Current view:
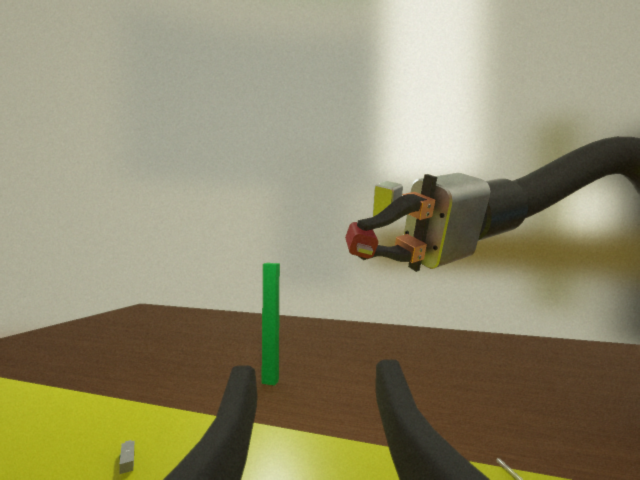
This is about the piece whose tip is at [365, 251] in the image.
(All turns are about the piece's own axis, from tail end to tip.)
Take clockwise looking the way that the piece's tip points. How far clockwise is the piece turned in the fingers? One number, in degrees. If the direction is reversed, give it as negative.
-14.3

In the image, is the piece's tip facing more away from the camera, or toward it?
Toward

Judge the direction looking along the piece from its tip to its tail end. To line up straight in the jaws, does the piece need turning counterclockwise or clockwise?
Counterclockwise
